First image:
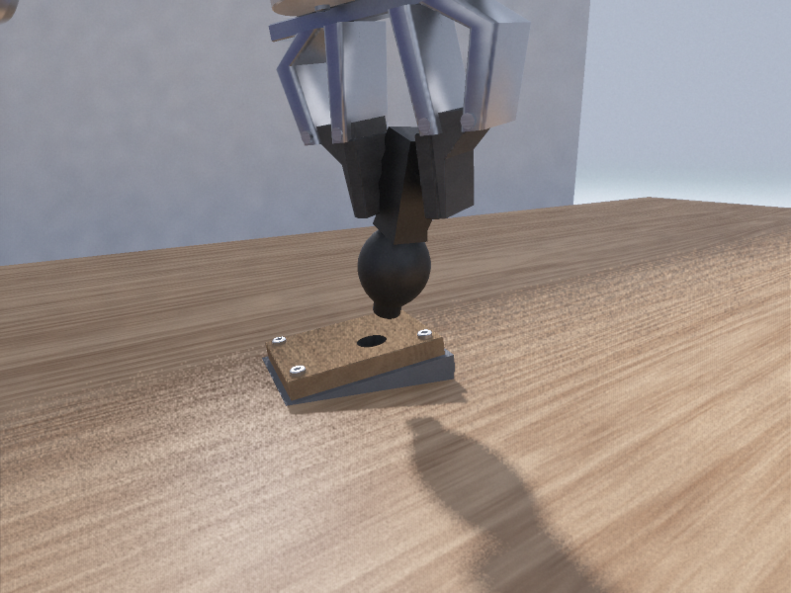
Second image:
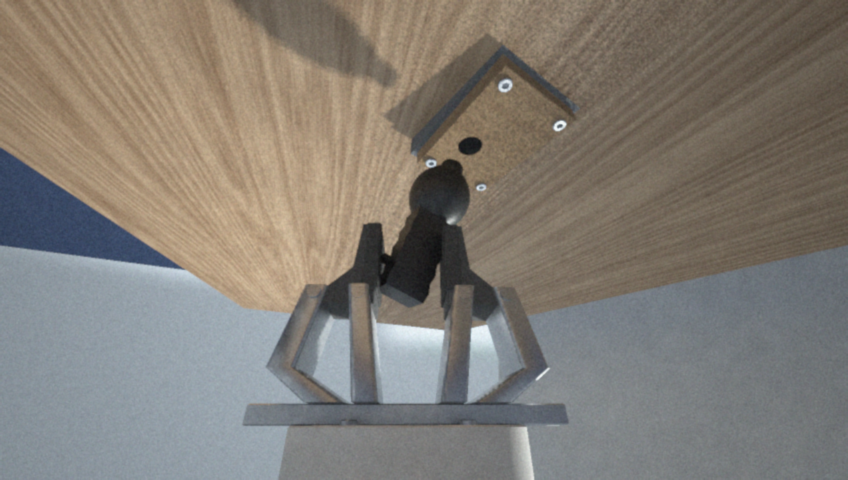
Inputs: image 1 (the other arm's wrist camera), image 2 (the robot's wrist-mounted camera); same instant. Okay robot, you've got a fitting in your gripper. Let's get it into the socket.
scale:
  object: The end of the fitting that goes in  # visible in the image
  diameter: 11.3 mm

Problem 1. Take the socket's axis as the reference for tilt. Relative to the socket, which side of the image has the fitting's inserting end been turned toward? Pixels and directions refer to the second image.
Right
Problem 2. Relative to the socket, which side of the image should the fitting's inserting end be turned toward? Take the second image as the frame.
Left
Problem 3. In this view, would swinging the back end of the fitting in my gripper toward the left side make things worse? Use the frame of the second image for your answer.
Yes
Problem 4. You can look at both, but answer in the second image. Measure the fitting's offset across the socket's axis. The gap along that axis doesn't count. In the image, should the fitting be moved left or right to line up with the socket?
Right
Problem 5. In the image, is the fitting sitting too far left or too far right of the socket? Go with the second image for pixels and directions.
Left
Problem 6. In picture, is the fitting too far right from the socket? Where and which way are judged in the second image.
No
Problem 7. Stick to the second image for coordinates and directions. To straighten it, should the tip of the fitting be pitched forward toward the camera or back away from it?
The tip should be pitched forward toward the camera.
